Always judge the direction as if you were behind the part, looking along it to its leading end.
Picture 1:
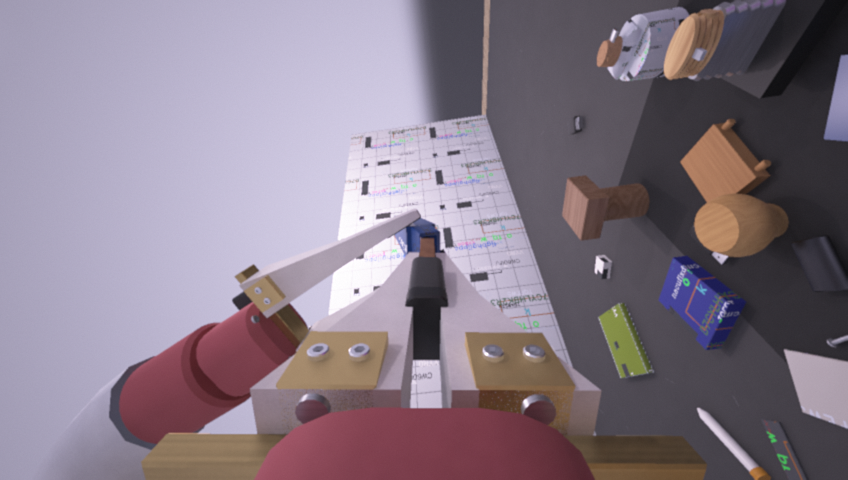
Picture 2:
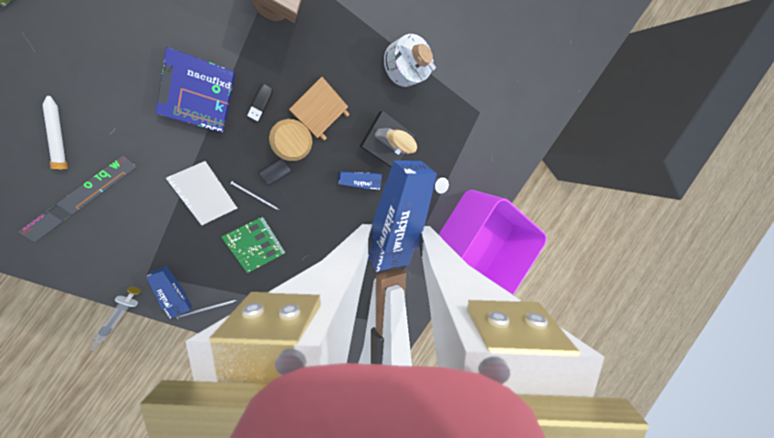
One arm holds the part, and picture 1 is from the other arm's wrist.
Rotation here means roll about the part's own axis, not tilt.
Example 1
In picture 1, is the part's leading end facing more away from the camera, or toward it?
Toward
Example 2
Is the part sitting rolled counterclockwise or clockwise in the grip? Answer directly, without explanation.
Counterclockwise
